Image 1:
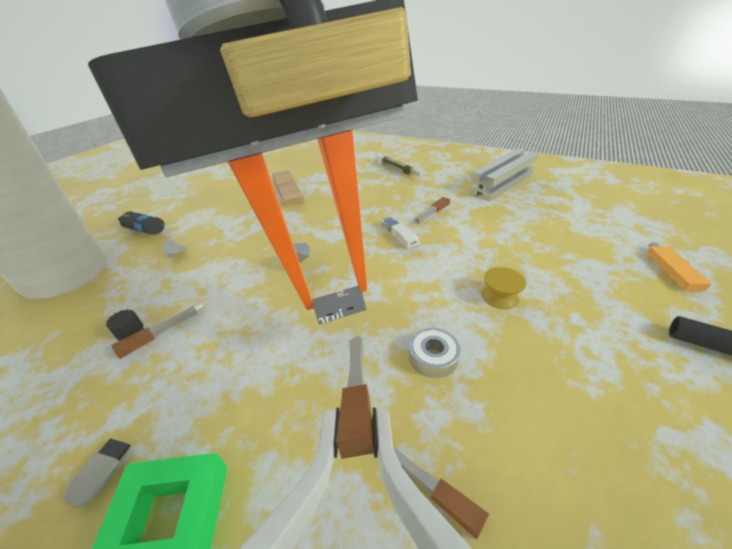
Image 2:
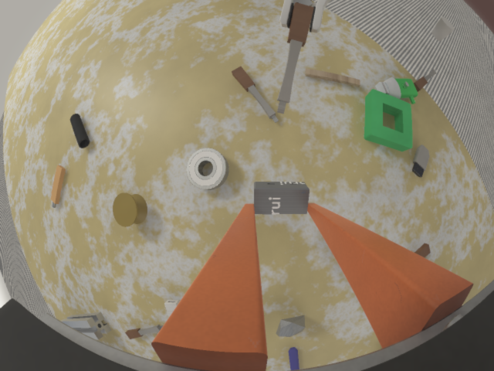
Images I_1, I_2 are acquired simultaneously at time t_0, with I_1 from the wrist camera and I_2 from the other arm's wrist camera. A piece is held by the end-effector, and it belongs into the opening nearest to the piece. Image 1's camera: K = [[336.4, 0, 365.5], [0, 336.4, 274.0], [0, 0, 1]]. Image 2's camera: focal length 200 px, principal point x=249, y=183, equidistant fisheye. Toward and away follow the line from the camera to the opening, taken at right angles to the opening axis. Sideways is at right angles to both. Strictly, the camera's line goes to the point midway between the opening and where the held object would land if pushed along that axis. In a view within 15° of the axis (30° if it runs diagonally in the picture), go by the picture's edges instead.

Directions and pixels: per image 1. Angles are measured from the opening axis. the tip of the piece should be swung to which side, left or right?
left

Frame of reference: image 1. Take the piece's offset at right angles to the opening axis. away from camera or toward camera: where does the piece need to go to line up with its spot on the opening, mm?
away from camera, 1.7 mm

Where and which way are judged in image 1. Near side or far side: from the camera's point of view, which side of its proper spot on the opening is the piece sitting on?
Near side

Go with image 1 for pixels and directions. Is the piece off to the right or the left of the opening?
It's off to the left.

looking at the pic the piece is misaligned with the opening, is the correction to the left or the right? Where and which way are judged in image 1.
to the right

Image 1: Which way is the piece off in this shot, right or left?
It's off to the left.
